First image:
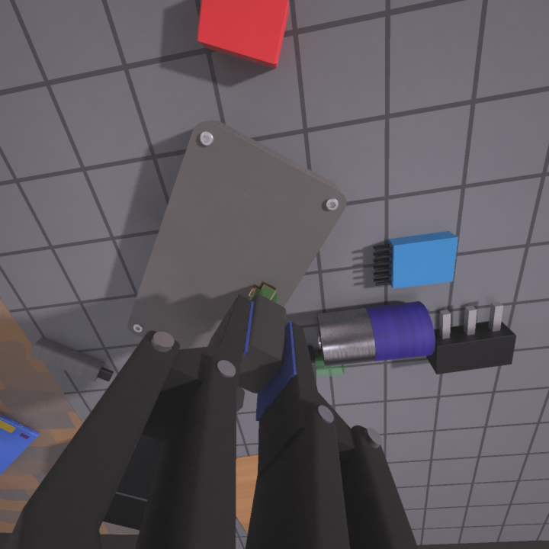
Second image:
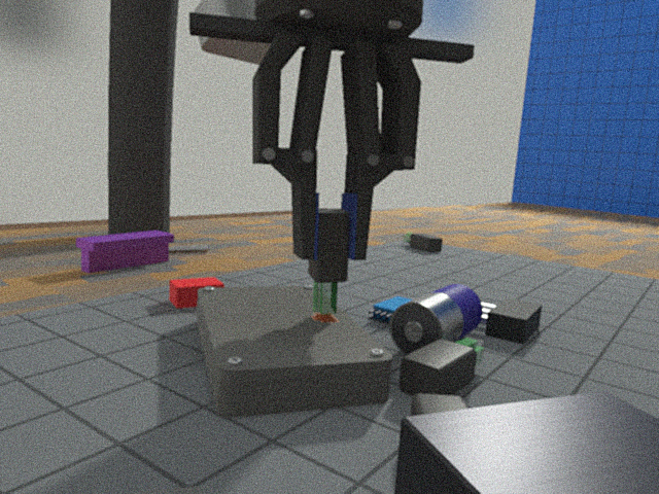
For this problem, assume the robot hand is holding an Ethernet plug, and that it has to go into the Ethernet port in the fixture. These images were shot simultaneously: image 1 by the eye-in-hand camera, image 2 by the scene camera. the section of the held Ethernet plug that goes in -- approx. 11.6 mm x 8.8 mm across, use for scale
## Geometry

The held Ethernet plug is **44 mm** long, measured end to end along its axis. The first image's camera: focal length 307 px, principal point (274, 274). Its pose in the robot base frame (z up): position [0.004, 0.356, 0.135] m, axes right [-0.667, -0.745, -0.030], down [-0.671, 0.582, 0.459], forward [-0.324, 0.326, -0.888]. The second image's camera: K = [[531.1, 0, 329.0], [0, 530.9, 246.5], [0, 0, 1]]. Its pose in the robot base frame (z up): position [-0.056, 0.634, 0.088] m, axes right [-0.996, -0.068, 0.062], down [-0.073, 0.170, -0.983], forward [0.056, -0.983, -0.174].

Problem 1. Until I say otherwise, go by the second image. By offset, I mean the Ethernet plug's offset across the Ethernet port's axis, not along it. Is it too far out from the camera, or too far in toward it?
Too far out from the camera, 0.9 mm.
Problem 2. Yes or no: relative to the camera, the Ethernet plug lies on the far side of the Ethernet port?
Yes
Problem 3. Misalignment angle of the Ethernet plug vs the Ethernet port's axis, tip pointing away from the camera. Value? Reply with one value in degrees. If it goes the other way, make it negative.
1
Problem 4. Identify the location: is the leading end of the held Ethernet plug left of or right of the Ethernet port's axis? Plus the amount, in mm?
0.3 mm left
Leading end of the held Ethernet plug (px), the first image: (264, 297)
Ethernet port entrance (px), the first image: (263, 295)
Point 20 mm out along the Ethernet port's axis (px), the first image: (260, 321)
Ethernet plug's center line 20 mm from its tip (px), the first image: (259, 323)
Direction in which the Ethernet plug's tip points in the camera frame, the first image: [0.05, -0.45, 0.89]
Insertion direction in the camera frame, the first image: [0.03, -0.46, 0.89]
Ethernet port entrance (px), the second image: (326, 317)
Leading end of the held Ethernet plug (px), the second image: (326, 311)
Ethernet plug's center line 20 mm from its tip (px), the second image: (327, 266)
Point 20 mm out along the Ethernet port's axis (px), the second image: (329, 273)
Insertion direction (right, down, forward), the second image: [-0.06, 0.98, 0.17]
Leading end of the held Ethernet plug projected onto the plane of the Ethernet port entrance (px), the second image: (325, 317)
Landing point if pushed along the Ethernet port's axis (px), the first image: (264, 293)
